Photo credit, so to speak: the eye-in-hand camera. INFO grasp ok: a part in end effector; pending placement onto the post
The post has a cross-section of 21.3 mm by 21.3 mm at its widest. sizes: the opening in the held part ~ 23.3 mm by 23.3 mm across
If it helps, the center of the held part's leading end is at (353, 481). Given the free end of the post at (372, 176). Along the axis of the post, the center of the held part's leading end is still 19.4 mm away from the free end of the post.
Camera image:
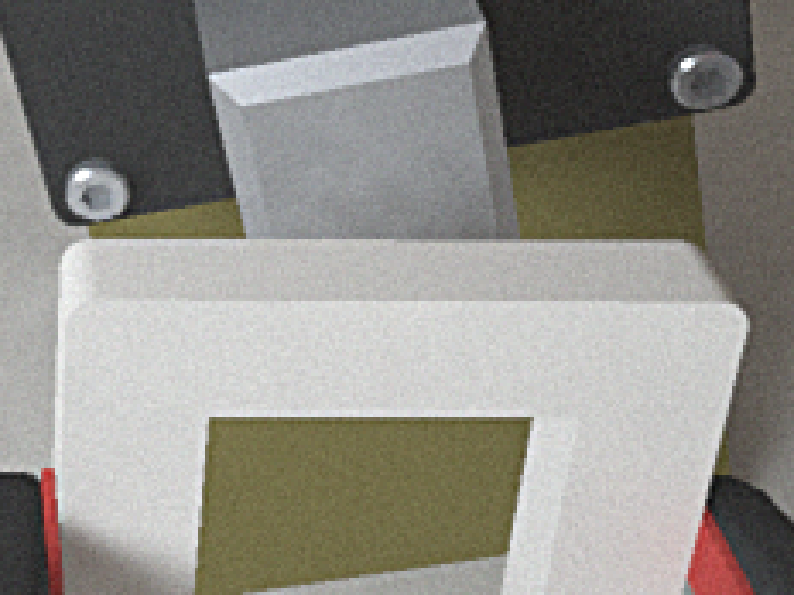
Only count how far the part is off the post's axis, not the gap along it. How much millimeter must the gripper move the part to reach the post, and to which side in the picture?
7.2 mm to the right
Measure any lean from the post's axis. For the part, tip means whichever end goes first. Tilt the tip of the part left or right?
Right
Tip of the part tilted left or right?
Left
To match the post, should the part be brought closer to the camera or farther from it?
Closer
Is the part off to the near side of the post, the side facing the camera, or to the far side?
far
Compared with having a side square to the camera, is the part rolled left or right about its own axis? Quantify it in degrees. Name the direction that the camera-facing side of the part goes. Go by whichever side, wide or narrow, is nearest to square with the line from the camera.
right, 17.8°
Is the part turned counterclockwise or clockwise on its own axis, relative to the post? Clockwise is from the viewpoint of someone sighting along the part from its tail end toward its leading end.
clockwise
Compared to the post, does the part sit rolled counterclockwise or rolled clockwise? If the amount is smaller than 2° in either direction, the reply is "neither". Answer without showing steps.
clockwise
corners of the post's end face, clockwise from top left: (241, 106), (469, 62), (499, 243), (282, 281)
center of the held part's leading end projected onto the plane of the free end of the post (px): (307, 289)
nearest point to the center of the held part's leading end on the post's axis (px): (430, 357)
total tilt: 2.6°
